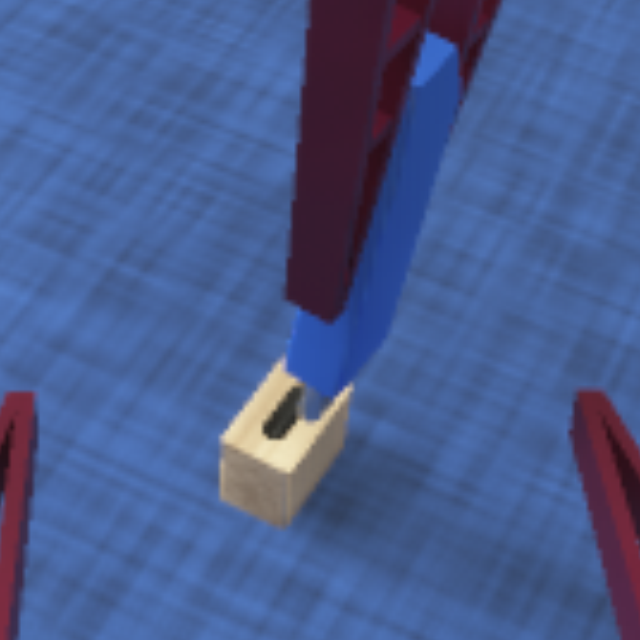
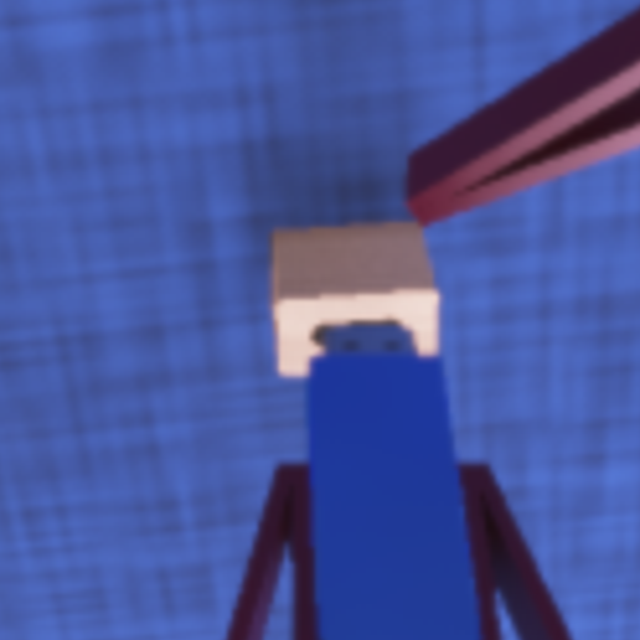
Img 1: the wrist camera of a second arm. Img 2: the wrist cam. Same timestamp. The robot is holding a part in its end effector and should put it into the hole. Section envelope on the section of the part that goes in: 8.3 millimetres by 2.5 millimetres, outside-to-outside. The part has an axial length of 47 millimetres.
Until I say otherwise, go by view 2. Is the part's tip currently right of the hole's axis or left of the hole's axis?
Right

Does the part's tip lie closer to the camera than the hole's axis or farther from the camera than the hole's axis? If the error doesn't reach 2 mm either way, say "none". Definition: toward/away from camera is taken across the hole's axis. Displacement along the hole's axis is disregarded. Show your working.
View 2: tip at [368, 336], hole at [357, 333]
View 1: tip at [323, 398], hole at [288, 412]
Let g be the gap along the axis, d the offset away from view 2's camera, and s the offset to the right in view 2
s ≈ 1.0 mm
In view 2 it looks 0.4 mm out along the axis: 0.64 g + 0.77 d = 0.4
In view 1 it looks 3.6 mm across the axis (right is positive): -0.95 d - 0.3 s = 3.6
Solving: g = 5.6 mm, d = -4.1 mm
Answer: Closer

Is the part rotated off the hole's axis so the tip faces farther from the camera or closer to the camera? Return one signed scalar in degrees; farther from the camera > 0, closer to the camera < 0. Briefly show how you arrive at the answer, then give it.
If it were straight, the part would be seen about 40° from end-on
It's seen about 35° from end-on
Its back end leans 40 - 35 = 5° closer to the camera, so its tip points farther from the camera
Answer: +5

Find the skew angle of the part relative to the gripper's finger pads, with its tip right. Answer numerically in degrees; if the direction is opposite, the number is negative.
0

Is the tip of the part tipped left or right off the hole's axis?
Right

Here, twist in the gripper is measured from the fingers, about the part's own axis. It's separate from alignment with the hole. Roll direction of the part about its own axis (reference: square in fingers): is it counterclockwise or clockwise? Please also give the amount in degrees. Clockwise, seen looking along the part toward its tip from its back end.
0 degrees

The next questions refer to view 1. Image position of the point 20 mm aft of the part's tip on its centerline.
[359, 269]

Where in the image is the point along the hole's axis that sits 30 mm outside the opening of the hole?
[306, 218]

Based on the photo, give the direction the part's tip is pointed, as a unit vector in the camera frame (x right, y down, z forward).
[-0.12, 0.68, 0.73]

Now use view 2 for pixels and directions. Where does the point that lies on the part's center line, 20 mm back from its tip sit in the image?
[381, 477]

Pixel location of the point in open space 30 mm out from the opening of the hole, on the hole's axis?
[396, 568]

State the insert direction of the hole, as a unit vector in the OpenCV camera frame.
[-0.06, -0.63, 0.77]

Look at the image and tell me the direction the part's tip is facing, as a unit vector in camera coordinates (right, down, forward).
[0.00, -0.57, 0.82]

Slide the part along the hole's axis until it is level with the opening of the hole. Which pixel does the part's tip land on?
[362, 297]

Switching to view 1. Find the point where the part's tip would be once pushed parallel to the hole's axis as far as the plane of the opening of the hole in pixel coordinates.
[319, 430]
